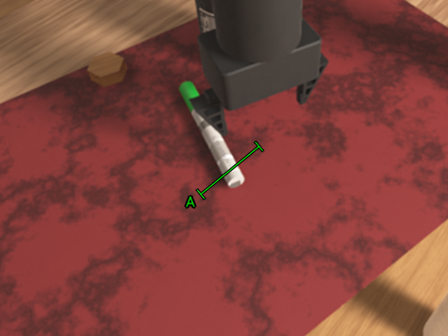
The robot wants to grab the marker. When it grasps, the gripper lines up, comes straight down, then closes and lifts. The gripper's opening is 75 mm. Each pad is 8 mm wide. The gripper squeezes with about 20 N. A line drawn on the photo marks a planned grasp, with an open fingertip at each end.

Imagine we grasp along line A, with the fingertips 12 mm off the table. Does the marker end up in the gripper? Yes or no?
No
